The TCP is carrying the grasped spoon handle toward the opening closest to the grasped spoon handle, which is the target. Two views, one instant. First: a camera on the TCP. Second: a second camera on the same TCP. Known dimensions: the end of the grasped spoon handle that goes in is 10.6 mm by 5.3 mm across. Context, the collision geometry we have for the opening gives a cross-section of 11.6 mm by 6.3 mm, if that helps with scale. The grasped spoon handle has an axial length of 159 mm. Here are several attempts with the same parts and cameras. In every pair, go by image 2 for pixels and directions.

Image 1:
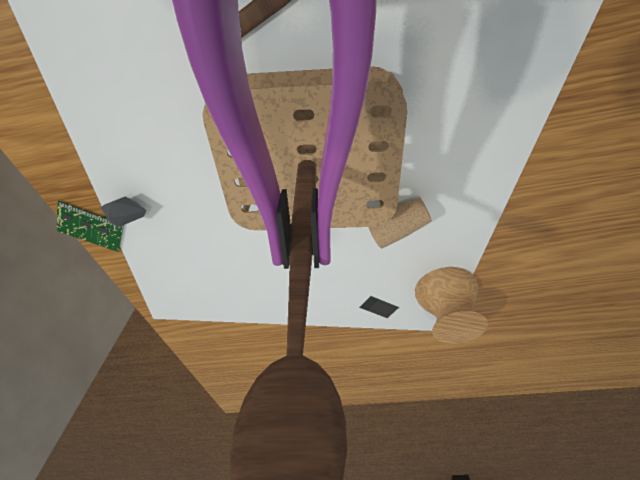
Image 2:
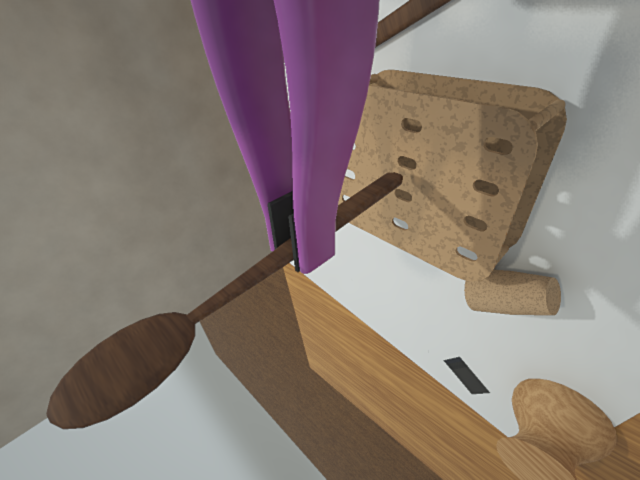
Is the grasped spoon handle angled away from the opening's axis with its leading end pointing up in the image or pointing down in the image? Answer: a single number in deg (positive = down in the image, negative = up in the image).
-2
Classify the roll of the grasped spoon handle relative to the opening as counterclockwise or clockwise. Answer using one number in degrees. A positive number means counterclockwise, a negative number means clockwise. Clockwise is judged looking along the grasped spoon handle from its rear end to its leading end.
-1
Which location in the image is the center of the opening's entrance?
(406, 163)
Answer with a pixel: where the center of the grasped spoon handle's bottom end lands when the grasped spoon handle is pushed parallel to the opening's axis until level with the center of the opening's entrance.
(406, 170)
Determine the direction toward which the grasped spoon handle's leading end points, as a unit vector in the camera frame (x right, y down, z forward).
[0.70, -0.50, 0.51]
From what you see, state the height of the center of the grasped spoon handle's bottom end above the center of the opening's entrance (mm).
8 mm

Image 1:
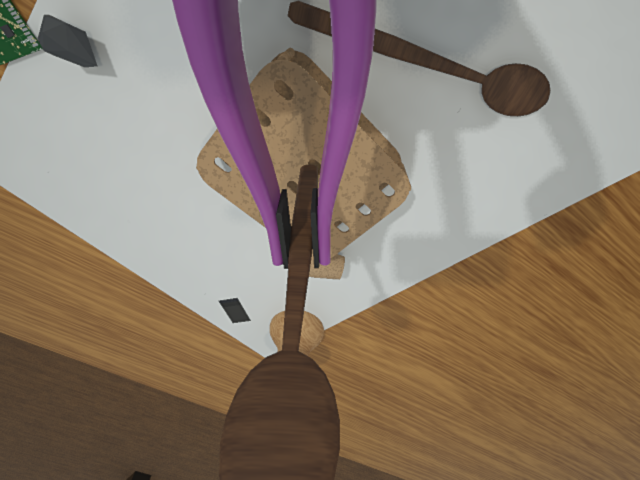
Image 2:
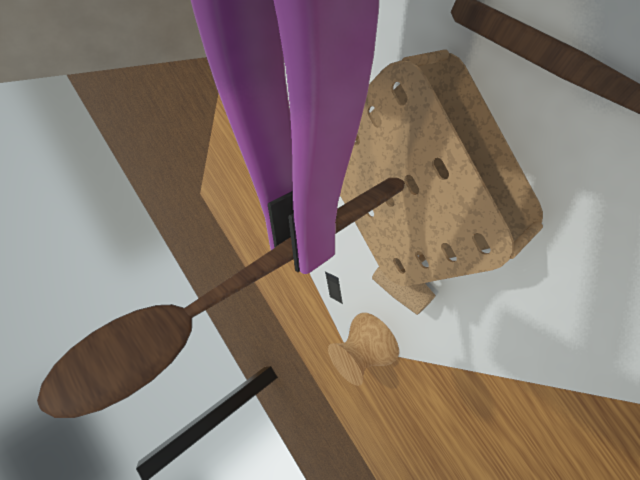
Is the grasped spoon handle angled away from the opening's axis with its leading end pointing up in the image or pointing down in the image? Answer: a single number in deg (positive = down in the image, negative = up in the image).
-3
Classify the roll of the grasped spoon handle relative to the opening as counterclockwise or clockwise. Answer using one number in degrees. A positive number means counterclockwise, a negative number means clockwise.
41
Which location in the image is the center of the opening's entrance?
(411, 184)
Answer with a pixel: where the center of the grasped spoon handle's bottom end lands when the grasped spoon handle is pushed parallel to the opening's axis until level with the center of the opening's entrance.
(407, 177)
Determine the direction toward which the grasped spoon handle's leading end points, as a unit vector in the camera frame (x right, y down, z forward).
[0.71, -0.46, 0.53]
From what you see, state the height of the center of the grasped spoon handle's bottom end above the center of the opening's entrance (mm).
7 mm

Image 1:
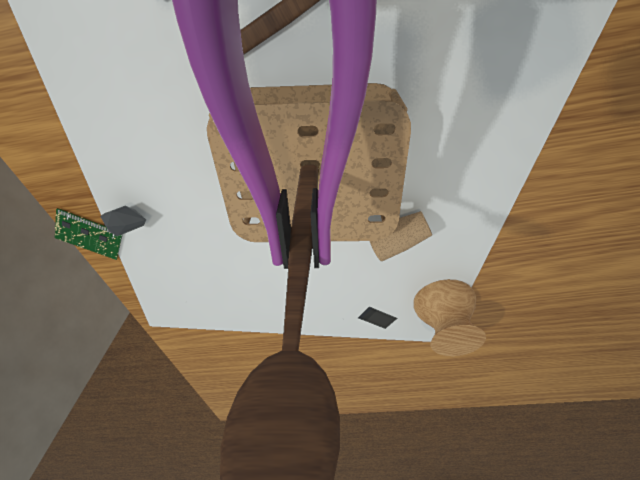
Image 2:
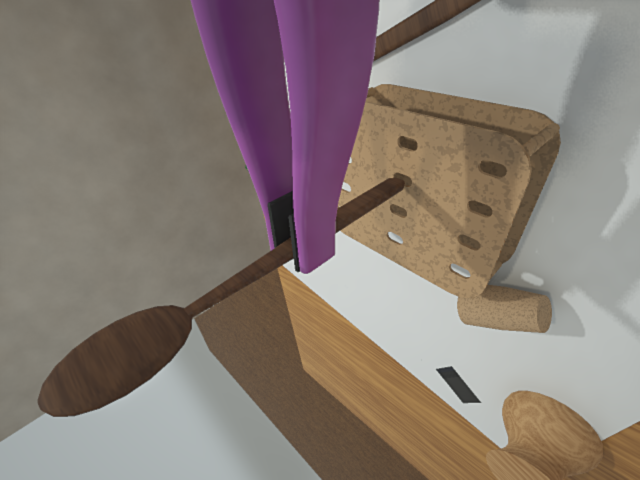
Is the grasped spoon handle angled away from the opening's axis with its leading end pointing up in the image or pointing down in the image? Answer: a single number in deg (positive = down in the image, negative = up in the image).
0
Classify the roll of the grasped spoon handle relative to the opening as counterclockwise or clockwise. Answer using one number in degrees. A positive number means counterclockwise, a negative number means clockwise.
0
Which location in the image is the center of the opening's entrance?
(402, 179)
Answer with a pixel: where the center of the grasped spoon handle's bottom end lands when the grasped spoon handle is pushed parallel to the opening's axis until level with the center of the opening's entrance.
(402, 179)
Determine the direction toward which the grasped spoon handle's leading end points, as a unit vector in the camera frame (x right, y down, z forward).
[0.71, -0.46, 0.53]
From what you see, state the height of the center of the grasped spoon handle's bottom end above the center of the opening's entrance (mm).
3 mm

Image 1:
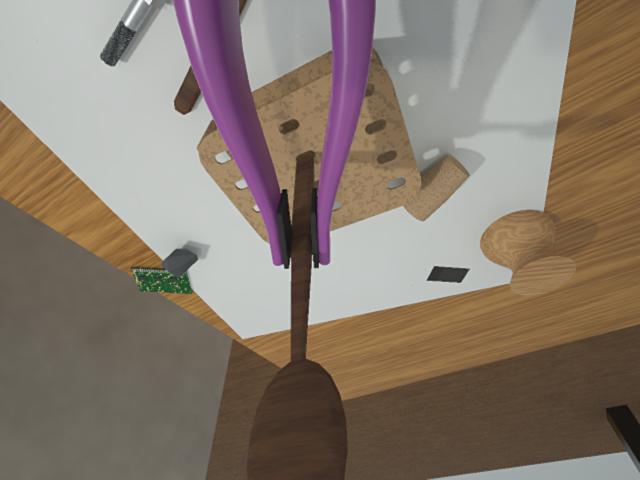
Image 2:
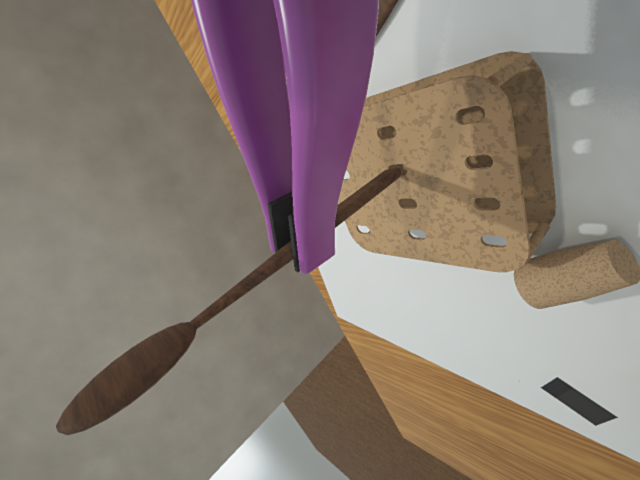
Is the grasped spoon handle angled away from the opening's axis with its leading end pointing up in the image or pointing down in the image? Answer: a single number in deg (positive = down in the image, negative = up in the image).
0
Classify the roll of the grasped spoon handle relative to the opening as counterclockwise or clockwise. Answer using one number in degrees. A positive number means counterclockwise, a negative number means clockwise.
0
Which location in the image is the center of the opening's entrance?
(397, 170)
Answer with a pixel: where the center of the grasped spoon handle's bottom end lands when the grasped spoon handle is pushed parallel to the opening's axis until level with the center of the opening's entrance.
(396, 170)
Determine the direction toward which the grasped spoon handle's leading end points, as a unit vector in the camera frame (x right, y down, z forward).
[0.68, -0.54, 0.50]
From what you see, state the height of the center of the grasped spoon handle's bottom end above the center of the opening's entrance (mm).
1 mm

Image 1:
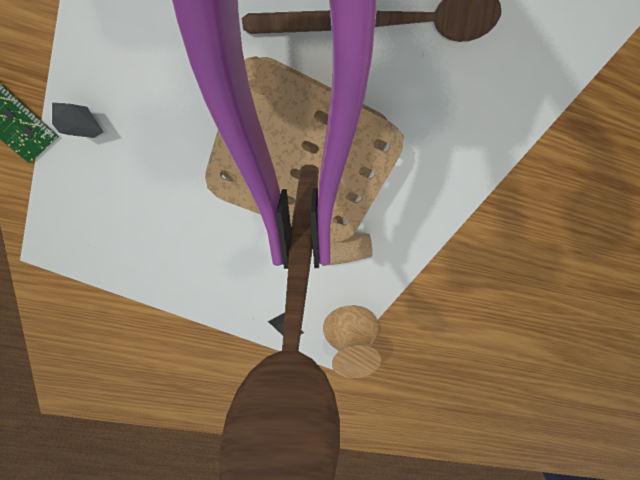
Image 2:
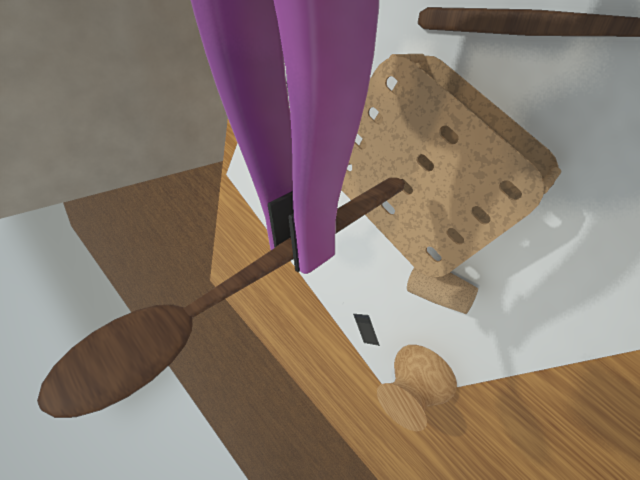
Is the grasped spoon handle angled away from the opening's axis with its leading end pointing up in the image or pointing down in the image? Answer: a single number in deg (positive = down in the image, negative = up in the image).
-3
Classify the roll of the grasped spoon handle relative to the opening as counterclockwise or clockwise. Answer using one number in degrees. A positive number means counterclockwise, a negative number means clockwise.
23
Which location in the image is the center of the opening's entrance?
(425, 163)
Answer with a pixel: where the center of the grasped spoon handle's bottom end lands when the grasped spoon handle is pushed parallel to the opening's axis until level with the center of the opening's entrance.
(421, 169)
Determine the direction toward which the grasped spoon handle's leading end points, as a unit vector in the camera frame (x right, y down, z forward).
[0.71, -0.46, 0.53]
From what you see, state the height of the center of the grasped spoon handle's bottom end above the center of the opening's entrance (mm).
25 mm
